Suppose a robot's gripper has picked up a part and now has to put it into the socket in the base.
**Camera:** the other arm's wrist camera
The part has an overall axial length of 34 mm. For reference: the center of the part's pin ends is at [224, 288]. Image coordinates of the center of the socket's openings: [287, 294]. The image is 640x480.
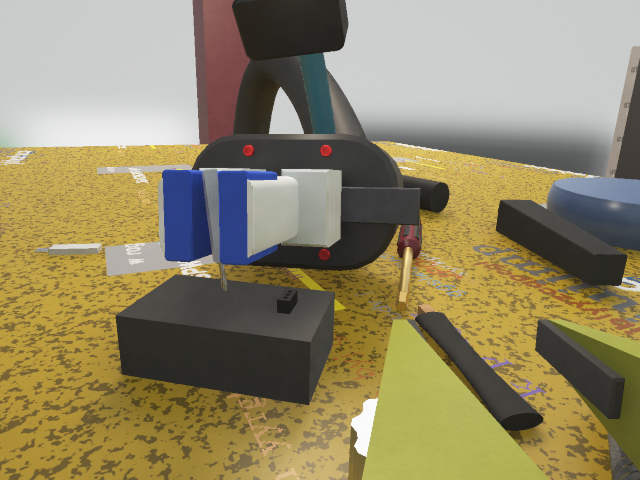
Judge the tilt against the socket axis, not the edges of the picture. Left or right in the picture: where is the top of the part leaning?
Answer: Left
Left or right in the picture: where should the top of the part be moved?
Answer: Right
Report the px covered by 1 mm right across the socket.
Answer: 3.1
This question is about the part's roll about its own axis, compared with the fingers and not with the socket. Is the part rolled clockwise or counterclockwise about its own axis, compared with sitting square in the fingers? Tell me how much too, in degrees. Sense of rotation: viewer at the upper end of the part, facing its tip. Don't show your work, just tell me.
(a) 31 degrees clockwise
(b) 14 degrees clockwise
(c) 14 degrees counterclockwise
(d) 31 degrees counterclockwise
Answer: d
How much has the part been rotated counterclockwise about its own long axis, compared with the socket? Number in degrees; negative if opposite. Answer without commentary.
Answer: 32
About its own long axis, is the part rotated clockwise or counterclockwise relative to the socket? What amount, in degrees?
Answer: counterclockwise, 32 degrees
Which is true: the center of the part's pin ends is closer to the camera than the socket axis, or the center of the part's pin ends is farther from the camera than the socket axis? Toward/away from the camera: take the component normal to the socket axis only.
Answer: closer
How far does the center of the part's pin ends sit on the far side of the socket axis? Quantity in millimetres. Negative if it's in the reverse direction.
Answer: -15.6
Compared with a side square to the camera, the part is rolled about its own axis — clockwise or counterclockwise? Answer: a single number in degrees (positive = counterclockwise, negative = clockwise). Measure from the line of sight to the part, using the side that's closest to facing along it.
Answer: 6
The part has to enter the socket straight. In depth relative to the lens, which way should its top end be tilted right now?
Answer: Toward the lens
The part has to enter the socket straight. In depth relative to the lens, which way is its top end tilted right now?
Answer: Away from the lens
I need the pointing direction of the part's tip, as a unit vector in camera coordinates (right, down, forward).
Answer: [0.12, 0.99, 0.08]
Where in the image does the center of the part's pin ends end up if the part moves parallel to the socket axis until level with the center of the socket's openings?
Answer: [225, 318]
